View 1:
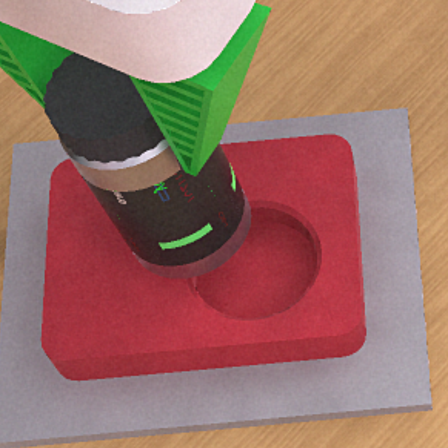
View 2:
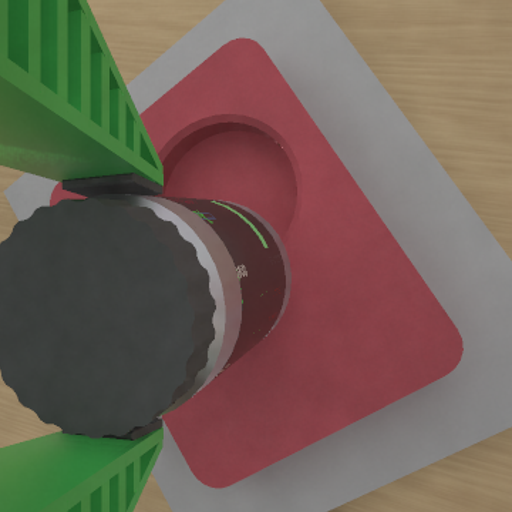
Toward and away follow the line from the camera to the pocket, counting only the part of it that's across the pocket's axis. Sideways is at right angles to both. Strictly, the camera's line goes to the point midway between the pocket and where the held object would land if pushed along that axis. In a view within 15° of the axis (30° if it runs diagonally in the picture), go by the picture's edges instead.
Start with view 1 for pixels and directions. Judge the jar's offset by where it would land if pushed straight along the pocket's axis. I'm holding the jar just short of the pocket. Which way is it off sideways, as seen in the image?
Left.

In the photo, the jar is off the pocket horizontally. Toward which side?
The left side

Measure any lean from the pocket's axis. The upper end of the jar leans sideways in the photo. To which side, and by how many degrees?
Left, 5.2°

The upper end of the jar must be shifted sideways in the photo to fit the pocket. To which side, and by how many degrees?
Right, 5.2°

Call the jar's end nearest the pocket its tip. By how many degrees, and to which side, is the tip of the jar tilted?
5.2° to the right

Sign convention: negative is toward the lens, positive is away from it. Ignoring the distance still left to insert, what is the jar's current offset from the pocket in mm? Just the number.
18.9

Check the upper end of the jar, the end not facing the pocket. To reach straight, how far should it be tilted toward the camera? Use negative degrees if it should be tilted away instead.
6.0°

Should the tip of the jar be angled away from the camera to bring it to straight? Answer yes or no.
yes

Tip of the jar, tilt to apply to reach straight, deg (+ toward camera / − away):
-6.0°
